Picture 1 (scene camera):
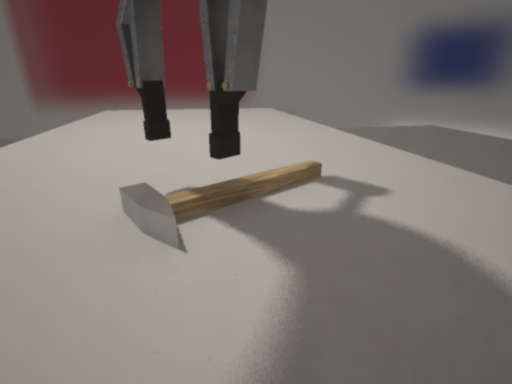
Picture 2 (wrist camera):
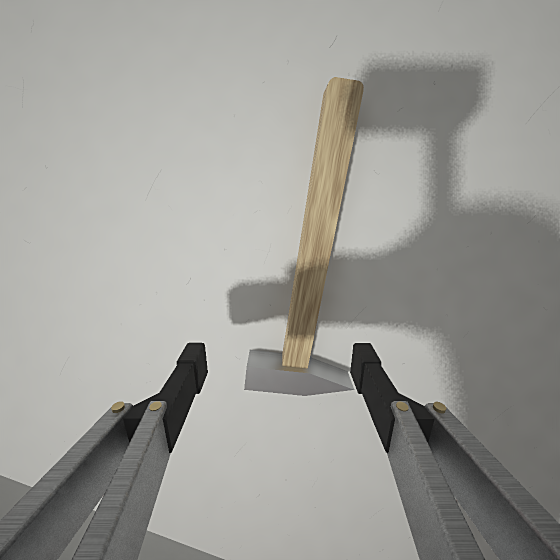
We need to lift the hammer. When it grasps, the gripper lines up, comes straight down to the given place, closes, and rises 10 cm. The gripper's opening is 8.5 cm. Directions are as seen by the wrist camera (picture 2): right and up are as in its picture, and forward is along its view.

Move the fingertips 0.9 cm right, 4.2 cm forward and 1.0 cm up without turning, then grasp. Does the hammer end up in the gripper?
Yes.
